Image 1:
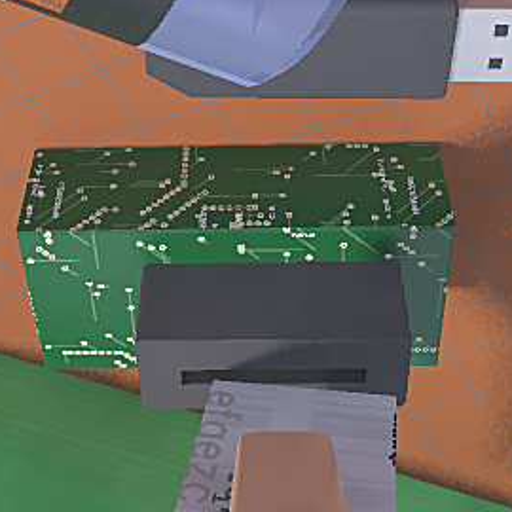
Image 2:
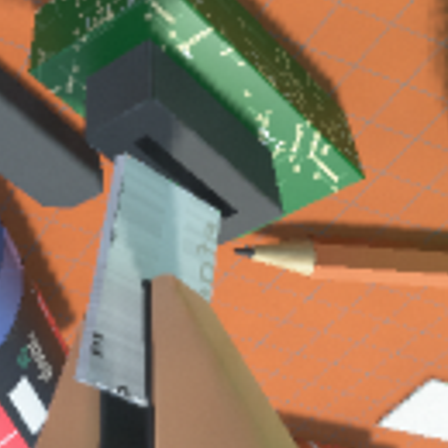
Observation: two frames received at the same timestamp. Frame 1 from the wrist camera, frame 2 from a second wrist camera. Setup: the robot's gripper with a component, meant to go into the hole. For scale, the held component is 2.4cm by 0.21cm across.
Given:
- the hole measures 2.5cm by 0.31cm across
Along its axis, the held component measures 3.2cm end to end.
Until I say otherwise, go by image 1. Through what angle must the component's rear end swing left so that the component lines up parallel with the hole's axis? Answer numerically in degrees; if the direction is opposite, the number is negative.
-7

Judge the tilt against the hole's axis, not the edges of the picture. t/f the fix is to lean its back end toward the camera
false

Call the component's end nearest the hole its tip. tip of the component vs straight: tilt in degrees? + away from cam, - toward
+20°

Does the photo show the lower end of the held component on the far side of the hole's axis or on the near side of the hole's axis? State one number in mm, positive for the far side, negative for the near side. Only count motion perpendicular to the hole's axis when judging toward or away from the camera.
-1

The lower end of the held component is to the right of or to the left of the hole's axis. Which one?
Right
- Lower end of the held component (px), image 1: (303, 394)
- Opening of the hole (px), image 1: (273, 376)
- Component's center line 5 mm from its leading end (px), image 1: (300, 417)
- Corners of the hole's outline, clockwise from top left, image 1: (180, 370), (366, 368), (365, 383), (181, 384)
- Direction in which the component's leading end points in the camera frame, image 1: [0.16, -0.28, 0.94]
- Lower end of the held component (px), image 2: (170, 184)
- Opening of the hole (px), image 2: (187, 179)
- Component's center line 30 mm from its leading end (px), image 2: (141, 387)
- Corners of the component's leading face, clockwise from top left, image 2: (116, 154), (126, 152), (220, 211), (210, 212)
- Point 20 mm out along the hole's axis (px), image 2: (197, 287)
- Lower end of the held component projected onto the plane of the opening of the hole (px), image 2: (169, 168)
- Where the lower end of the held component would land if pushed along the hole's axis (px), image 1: (302, 373)
